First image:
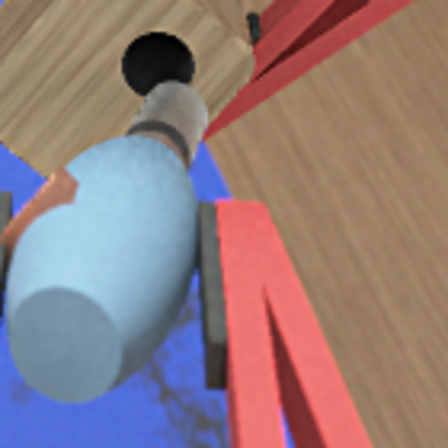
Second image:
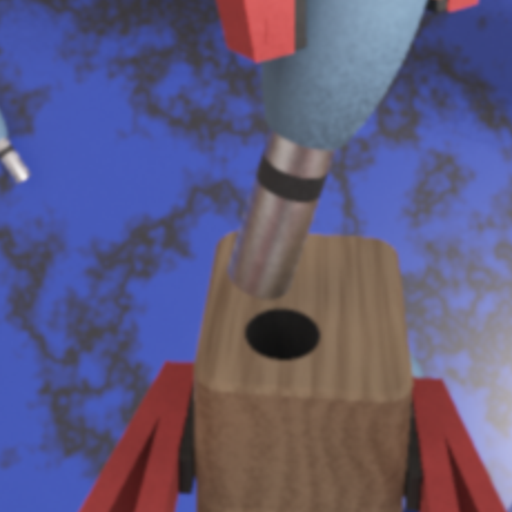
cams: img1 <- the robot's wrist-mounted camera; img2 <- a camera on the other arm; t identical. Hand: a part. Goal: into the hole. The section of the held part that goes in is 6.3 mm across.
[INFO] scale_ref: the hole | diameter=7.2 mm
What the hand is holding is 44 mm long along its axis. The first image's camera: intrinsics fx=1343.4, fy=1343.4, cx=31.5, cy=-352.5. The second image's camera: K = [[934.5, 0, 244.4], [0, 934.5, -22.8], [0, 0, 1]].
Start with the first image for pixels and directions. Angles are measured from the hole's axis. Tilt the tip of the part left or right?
Left

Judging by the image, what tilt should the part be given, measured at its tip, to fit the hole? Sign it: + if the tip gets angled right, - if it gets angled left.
-11°

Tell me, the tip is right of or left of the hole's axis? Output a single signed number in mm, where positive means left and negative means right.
-1

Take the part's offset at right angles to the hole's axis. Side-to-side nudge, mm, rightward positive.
-1 mm

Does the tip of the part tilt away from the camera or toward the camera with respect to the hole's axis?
away

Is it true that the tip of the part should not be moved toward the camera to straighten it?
No

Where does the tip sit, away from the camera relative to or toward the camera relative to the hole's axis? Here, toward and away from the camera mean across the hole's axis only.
away
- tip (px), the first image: [175, 113]
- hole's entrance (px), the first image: [158, 66]
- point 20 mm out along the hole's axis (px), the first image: [163, 172]
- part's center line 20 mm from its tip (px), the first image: [135, 196]
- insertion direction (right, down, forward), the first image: [0.07, -0.15, 0.99]
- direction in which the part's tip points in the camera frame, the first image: [0.27, -0.01, 0.96]
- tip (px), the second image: [258, 278]
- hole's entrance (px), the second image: [282, 333]
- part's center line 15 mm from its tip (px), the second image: [300, 145]
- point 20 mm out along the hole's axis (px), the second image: [286, 153]
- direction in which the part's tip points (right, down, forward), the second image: [-0.25, 0.91, 0.32]
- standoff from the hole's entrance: 6 mm
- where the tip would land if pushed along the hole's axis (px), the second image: [258, 328]
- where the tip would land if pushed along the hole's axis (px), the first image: [173, 84]

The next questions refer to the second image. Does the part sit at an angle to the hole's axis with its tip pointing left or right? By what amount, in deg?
left, 14°

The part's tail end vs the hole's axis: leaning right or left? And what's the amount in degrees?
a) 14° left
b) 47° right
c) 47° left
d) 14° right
d
